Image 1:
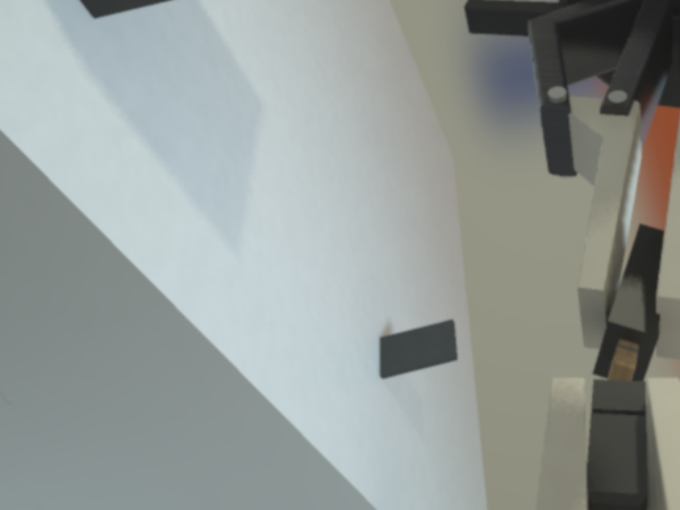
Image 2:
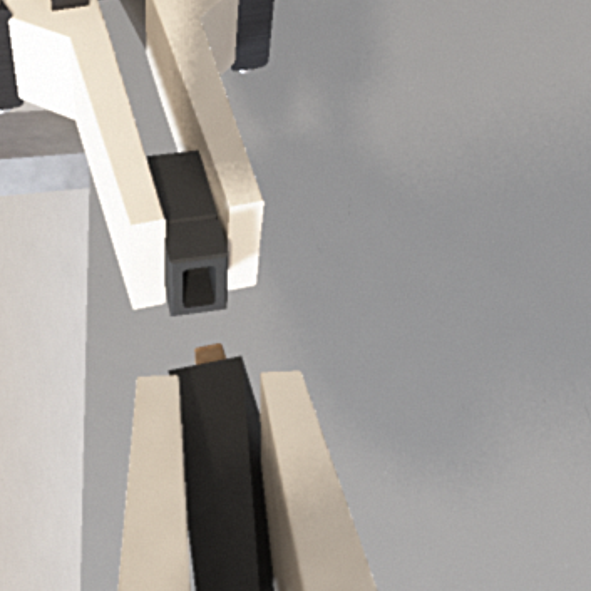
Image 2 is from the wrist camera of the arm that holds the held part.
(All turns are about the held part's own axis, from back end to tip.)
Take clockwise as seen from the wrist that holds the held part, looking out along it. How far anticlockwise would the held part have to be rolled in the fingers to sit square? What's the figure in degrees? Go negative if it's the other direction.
-13.0
